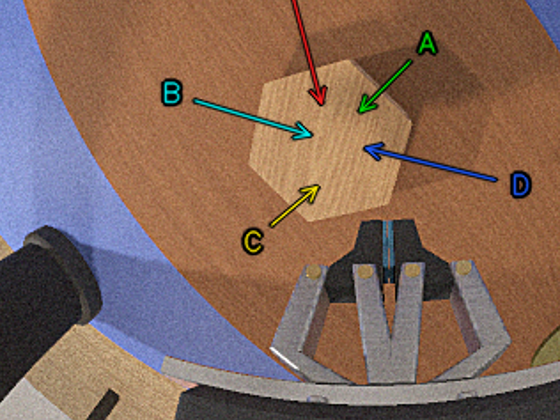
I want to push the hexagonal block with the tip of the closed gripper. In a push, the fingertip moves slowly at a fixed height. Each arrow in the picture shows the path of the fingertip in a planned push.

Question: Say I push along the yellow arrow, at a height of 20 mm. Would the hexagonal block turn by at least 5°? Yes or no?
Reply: Yes
